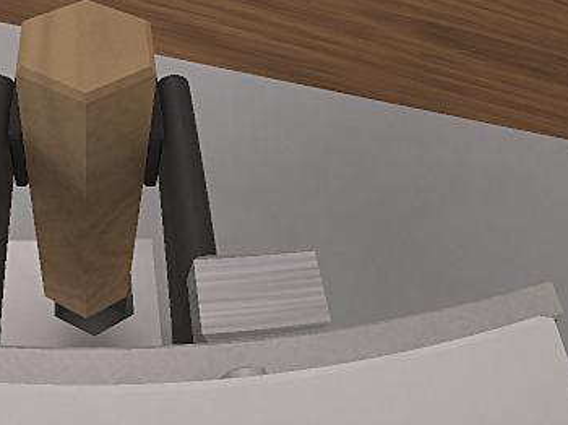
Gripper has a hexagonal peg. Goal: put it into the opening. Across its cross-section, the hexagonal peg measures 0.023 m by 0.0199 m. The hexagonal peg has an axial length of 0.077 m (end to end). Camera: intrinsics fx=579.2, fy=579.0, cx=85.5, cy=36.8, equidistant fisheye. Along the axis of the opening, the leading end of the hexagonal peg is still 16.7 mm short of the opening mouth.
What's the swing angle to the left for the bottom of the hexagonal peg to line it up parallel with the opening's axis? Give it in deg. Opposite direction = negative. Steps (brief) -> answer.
Bottom at (86, 277)
50 mm back along its center line: (86, 156)
If it were straight, that would be at (86, 156)
The difference has a component of 1.0 px to the left
At about 5.57 px/mm, that's 1.0 / 5.57 = 0.2 mm
Its upper end leans asin(0.2 / 50) = 0° that way
Answer: 0
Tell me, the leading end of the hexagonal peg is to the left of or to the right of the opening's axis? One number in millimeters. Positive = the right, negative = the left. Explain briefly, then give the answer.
Bottom at (86, 277), opening at (93, 295)
Gap along the axis ≈ 16.7 mm
Pushed straight in, it lands at (85, 303)
Its miss has a component of 7.5 px to the left
Scale that way ≈ 3.67 px/mm
Offset = 7.5 / 3.67 = 2.0 mm
Answer: -2.0
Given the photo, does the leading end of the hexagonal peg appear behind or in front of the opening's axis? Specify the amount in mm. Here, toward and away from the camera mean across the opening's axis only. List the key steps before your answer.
Bottom at (86, 277), opening at (93, 295)
Gap along the axis ≈ 16.7 mm
Pushed straight in, it lands at (85, 303)
Its miss has a component of 8.5 px toward the viewer
Scale that way ≈ 3.25 px/mm
Offset = 8.5 / 3.25 = 2.6 mm
Answer: In front, 2.6 mm
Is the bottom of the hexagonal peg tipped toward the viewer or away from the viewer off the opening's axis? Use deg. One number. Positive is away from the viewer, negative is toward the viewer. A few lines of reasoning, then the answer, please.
Bottom at (86, 277)
50 mm back along its center line: (86, 156)
If it were straight, that would be at (86, 156)
The difference has a component of 0.1 px toward the viewer
At about 4.37 px/mm, that's 0.1 / 4.37 = 0.0 mm
Its upper end leans asin(0.0 / 50) = 0° that way
Answer: 0
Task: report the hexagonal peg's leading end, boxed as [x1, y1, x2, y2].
[49, 244, 122, 313]
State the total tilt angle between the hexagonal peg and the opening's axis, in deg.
0°
